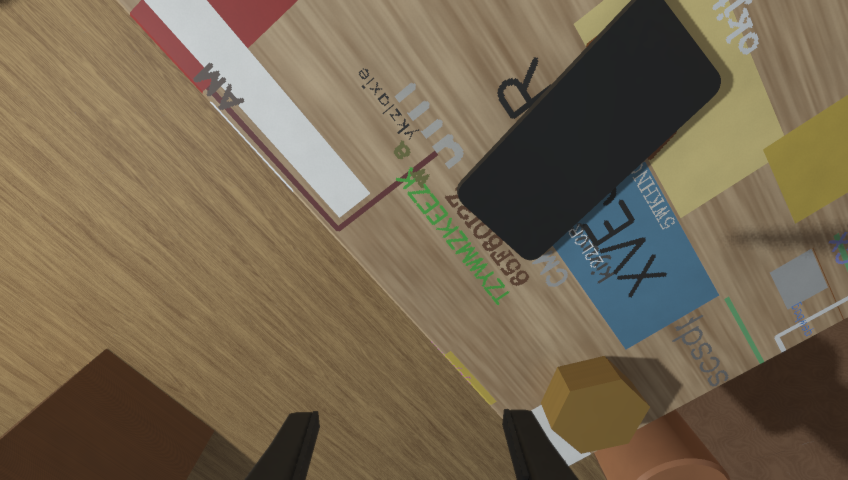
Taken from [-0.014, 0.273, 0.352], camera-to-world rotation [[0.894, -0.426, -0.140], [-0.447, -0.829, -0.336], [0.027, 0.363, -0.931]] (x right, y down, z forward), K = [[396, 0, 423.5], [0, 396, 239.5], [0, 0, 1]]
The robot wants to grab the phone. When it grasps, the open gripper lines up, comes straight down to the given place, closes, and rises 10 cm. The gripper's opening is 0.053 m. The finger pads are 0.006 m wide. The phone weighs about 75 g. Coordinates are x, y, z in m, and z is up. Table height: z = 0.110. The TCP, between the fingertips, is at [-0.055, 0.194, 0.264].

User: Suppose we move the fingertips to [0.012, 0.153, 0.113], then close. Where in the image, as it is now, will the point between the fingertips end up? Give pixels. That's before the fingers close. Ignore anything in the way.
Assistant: [530, 243]

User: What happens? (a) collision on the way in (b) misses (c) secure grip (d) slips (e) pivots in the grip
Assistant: d
